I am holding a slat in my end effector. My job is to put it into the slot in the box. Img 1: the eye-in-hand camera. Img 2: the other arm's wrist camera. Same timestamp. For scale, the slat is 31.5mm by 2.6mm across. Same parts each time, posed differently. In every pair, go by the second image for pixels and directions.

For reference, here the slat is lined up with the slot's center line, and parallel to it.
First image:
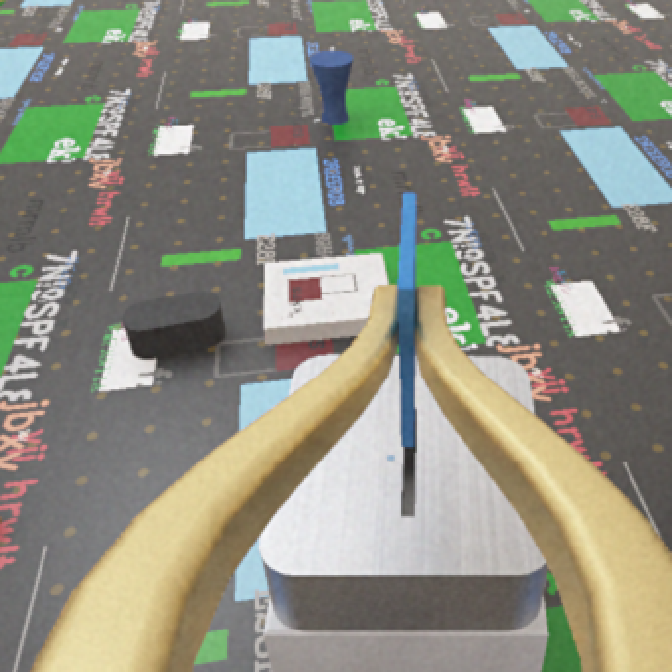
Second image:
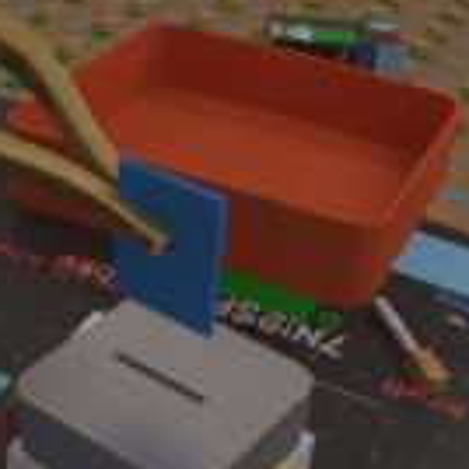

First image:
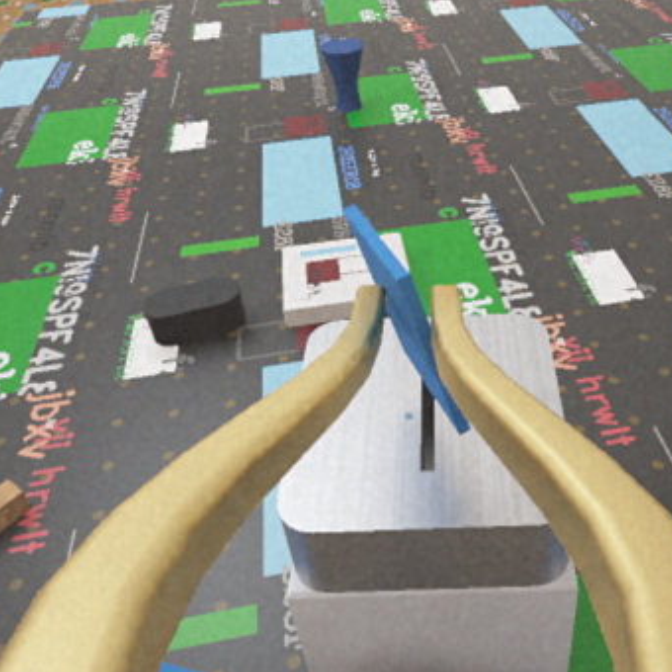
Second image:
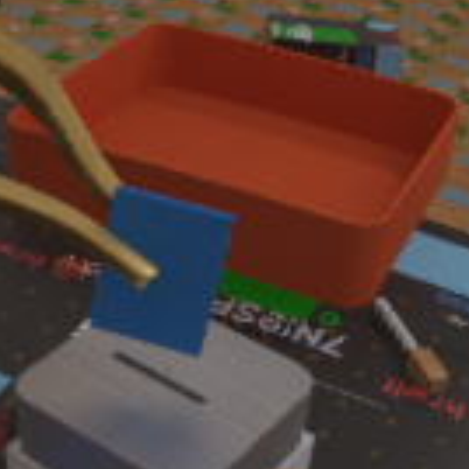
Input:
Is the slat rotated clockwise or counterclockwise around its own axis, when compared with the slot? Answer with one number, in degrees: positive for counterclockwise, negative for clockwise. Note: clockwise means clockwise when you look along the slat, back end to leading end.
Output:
24
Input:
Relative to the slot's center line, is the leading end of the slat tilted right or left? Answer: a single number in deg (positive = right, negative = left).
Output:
-9
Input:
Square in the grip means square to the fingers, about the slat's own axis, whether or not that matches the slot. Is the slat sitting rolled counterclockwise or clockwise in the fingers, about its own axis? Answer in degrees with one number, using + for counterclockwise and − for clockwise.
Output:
24
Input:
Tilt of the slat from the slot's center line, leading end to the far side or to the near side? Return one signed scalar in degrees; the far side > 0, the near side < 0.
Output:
-11
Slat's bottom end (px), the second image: (144, 340)
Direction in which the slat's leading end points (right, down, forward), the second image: [-0.19, 0.81, 0.55]

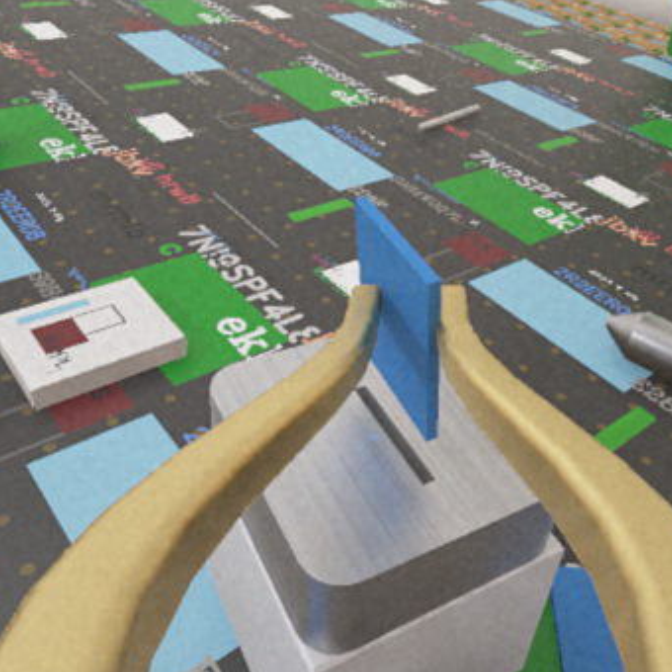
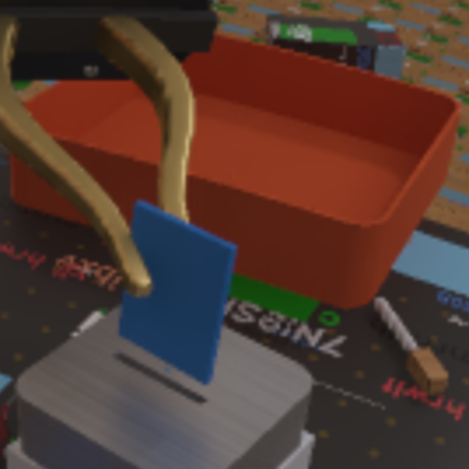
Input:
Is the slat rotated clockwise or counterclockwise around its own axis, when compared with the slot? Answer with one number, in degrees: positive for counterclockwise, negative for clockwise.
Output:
-3
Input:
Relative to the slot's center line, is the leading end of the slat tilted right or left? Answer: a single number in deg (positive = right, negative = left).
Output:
-5
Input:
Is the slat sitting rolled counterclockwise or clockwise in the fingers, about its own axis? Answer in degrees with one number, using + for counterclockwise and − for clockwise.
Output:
28
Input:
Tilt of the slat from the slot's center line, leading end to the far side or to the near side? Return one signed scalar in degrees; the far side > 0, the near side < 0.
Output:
-6
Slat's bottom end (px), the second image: (163, 358)
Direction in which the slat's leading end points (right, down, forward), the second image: [-0.12, 0.77, 0.62]

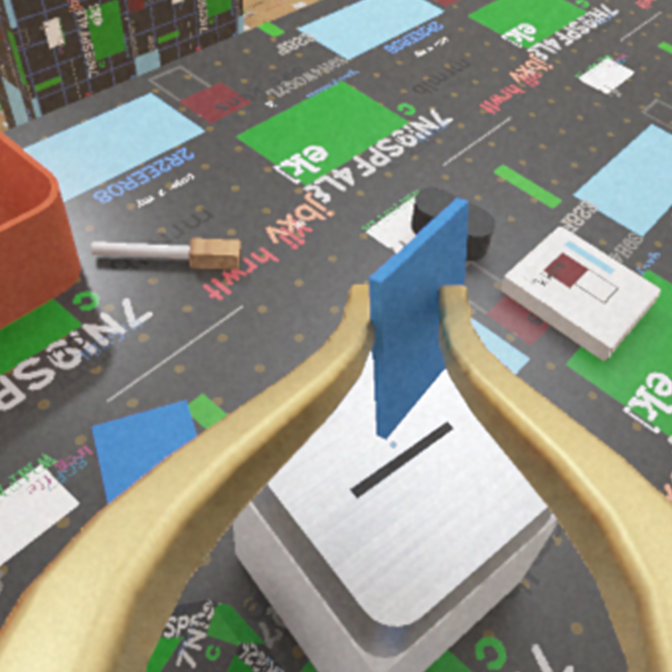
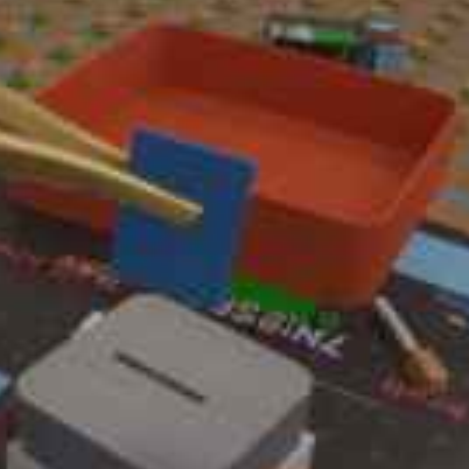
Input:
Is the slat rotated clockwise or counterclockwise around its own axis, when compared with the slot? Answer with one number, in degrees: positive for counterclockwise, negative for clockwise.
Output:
17
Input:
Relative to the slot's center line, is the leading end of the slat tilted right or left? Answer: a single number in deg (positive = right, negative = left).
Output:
-8
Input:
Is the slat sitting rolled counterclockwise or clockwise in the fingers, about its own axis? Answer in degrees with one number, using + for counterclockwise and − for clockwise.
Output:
-31
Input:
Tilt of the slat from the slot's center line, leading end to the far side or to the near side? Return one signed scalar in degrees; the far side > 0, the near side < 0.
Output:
-10
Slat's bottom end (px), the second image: (163, 291)
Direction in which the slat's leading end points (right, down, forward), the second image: [-0.19, 0.80, 0.56]
